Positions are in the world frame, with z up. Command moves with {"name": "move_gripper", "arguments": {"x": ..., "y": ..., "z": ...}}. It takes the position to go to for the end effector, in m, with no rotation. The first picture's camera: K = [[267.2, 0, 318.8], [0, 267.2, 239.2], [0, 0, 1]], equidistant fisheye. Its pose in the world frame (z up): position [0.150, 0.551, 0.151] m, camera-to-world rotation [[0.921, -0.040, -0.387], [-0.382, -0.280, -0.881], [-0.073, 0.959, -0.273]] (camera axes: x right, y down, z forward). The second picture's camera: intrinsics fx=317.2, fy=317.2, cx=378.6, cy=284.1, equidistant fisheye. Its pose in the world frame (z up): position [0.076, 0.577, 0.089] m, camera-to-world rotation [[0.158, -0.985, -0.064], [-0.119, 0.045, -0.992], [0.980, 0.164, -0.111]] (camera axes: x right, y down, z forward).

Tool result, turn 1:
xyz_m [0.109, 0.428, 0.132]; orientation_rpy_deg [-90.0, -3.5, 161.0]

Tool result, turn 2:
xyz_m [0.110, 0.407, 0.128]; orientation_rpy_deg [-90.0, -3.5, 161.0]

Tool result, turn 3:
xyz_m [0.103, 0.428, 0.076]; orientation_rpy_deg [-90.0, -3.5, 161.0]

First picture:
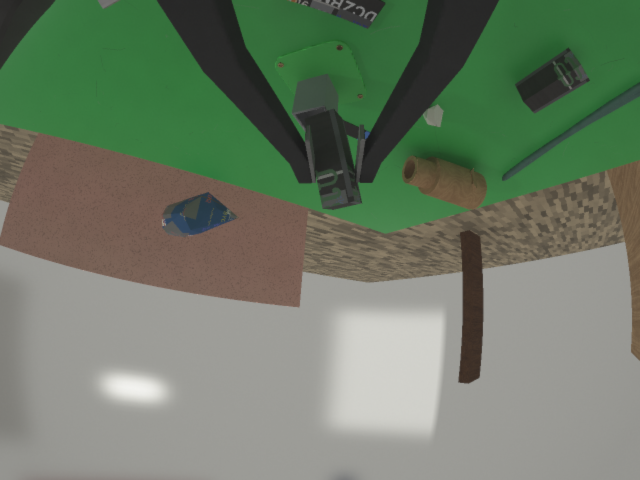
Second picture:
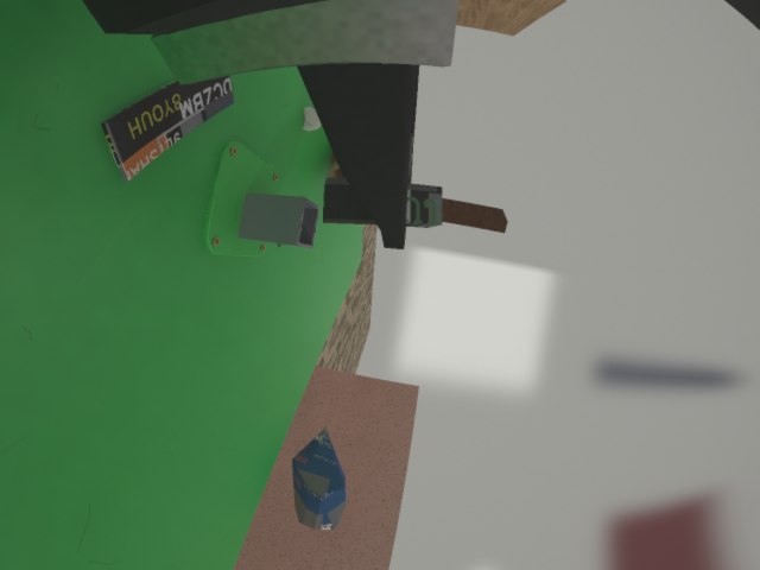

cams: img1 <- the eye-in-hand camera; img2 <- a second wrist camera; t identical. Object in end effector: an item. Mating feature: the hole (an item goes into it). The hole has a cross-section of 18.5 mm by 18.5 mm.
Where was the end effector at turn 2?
[0.110, 0.407, 0.128]
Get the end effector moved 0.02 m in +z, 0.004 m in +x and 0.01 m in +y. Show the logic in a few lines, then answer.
Now at [0.103, 0.428, 0.076]
Move by [0.004, 0.010, 0.020]
x: 0.103 + 0.004 = 0.107
y: 0.428 + 0.010 = 0.438
z: 0.076 + 0.020 = 0.096
Answer: {"name": "move_gripper", "arguments": {"x": 0.107, "y": 0.438, "z": 0.096}}
